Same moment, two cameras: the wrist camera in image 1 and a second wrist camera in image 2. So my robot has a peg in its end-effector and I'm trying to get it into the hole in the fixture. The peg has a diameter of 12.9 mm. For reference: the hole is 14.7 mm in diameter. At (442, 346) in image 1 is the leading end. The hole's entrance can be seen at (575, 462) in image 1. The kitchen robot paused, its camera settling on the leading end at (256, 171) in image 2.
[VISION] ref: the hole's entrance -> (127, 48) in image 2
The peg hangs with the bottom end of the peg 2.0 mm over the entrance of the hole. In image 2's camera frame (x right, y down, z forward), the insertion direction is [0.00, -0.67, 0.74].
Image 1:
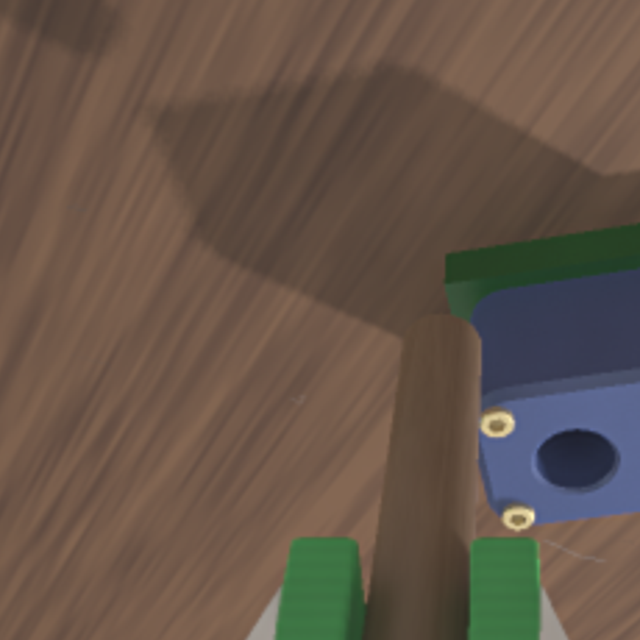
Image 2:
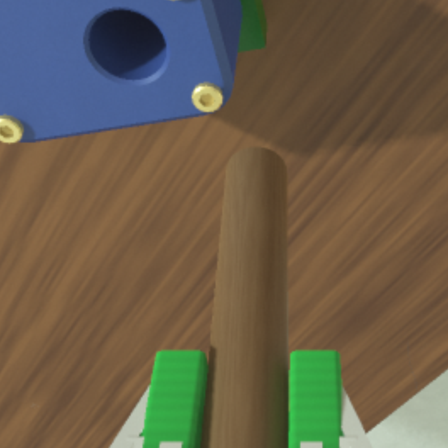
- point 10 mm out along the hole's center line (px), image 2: (117, 75)
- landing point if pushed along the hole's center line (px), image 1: (442, 339)
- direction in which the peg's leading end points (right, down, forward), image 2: [-0.02, -0.67, 0.74]
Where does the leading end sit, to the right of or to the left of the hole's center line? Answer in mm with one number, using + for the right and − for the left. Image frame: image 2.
29.6
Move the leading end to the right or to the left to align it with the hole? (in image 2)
left
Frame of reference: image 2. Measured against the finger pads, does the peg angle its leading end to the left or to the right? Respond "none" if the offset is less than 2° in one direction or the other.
none
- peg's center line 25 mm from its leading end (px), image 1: (433, 448)
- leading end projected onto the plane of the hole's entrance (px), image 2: (257, 166)
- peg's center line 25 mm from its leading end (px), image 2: (253, 252)
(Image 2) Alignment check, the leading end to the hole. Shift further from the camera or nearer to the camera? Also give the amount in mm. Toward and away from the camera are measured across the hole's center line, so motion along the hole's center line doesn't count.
20.9 mm nearer
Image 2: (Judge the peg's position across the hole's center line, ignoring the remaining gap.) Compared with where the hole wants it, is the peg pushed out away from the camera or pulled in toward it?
Pushed out
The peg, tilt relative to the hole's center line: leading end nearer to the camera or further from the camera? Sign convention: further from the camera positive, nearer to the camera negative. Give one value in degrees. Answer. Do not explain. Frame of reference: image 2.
0
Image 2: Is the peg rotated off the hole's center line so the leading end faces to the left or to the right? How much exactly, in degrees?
1° left
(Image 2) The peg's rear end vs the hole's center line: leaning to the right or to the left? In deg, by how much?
1° right
